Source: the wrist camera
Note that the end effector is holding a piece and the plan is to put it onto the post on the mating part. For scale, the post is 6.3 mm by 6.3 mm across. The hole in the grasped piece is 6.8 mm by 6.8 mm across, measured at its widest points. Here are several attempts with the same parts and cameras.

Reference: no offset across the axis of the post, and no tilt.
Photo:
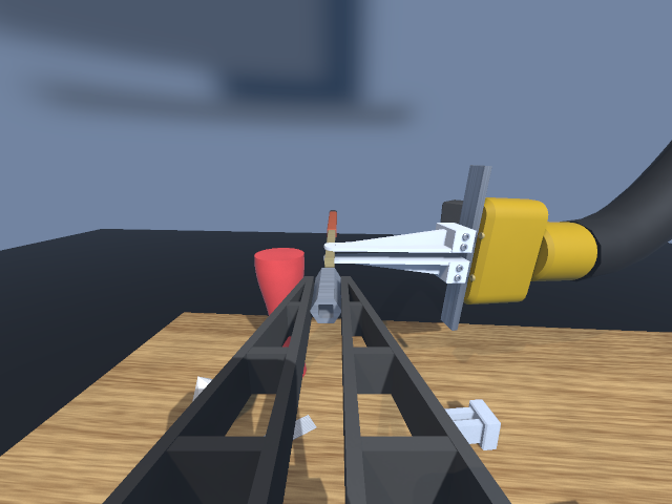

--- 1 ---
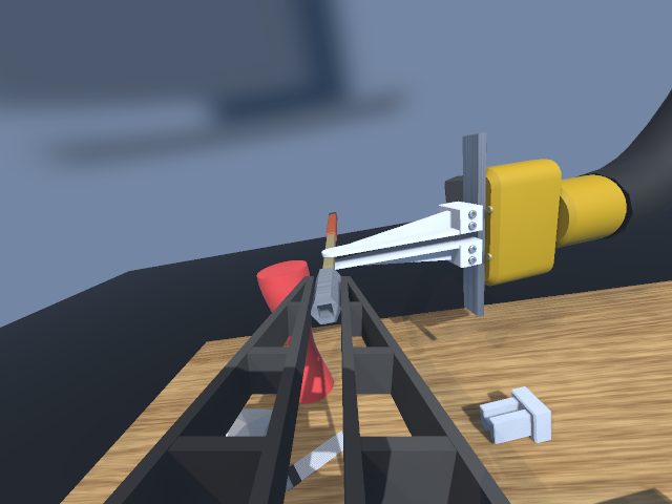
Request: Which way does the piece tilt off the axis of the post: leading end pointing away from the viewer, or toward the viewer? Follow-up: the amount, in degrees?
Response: 0 degrees
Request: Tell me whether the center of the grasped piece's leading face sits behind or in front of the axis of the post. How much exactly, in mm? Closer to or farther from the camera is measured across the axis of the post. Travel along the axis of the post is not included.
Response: 0 mm
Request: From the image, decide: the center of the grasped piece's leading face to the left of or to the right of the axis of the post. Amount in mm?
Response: 0 mm
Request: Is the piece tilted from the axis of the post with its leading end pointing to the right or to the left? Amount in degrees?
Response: 0 degrees
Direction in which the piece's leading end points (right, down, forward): [0.00, -0.31, 0.95]
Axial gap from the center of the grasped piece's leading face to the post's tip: 11 mm
